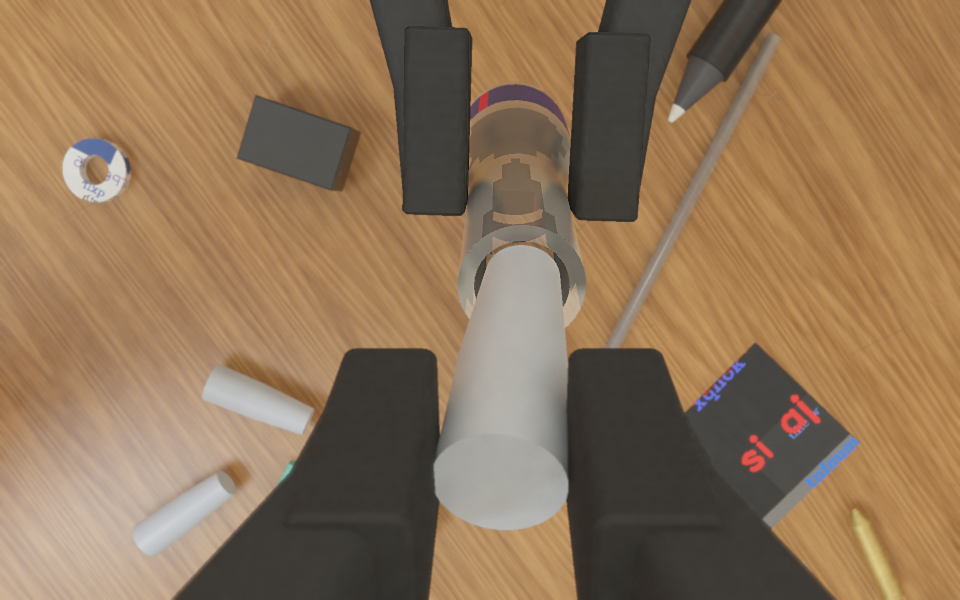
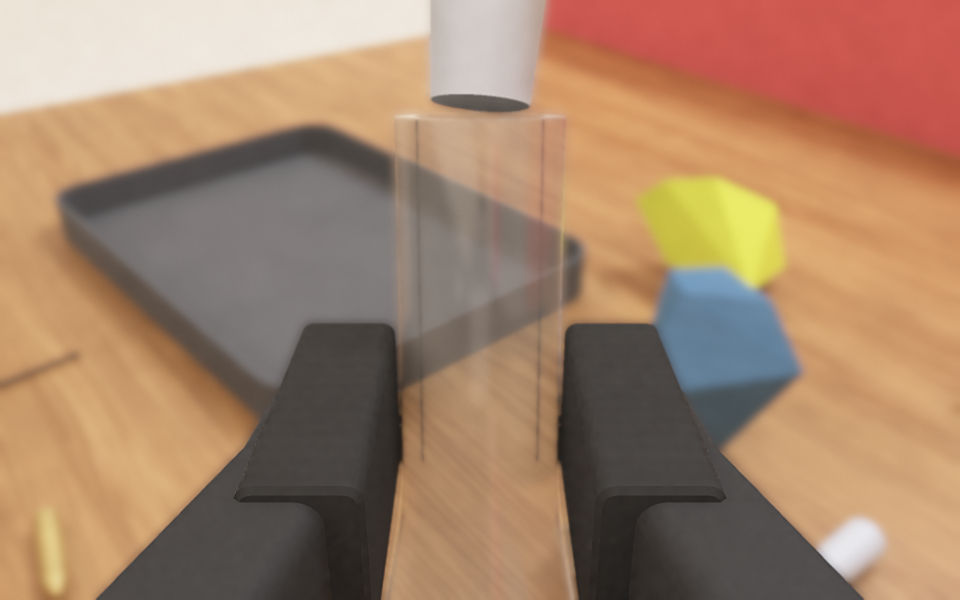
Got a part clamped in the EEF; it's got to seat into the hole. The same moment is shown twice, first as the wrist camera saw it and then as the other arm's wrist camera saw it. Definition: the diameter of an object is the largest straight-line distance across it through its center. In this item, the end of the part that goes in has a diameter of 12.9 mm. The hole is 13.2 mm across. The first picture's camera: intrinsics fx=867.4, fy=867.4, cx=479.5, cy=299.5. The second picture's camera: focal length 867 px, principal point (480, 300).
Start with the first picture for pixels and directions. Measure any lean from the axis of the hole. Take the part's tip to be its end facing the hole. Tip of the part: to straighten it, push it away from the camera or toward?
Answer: Away

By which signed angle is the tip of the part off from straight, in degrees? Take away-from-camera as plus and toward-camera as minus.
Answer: -11°

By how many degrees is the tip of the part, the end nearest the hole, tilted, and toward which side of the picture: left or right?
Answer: 5° to the right

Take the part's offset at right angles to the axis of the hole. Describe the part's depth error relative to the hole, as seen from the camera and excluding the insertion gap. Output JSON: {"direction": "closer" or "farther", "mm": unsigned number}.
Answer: {"direction": "closer", "mm": 2}

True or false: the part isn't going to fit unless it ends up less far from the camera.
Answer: False
